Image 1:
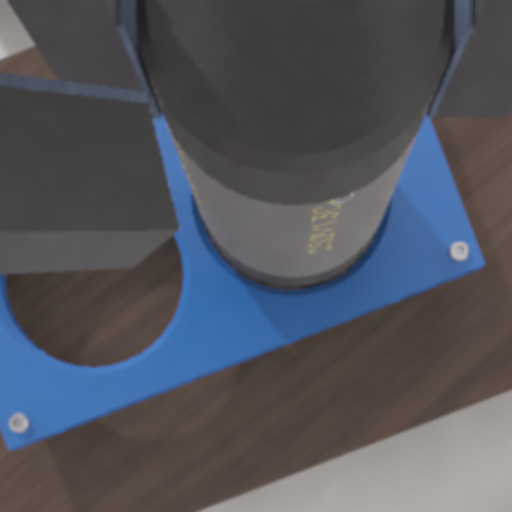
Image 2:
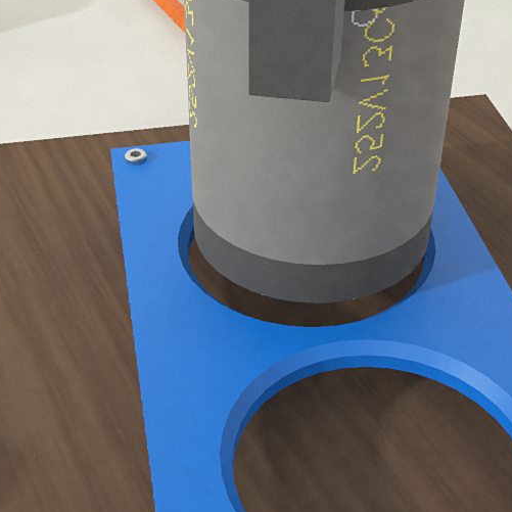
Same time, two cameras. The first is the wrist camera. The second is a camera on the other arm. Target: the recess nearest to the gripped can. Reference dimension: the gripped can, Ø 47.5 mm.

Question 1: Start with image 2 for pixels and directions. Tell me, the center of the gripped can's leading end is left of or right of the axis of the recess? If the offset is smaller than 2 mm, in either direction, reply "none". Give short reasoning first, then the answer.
Leading end at (309, 232), recess at (305, 238)
Gap along the axis ≈ 1.7 mm
Pushed straight in, it lands at (309, 238)
Its miss has a component of 4.4 px right
Scale that way ≈ 4.88 px/mm
Offset = 4.4 / 4.88 = 0.9 mm
So: none
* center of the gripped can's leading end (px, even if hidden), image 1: (292, 195)
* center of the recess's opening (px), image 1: (291, 194)
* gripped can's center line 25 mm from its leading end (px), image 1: (292, 153)
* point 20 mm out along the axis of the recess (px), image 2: (308, 157)
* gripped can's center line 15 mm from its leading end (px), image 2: (312, 171)
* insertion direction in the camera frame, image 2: [0.03, 0.77, 0.63]
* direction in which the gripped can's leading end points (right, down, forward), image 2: [0.03, 0.78, 0.63]
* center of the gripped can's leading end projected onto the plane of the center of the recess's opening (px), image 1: (292, 198)
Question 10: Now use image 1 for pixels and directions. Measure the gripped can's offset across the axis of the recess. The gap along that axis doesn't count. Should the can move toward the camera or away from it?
away
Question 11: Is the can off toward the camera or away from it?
toward
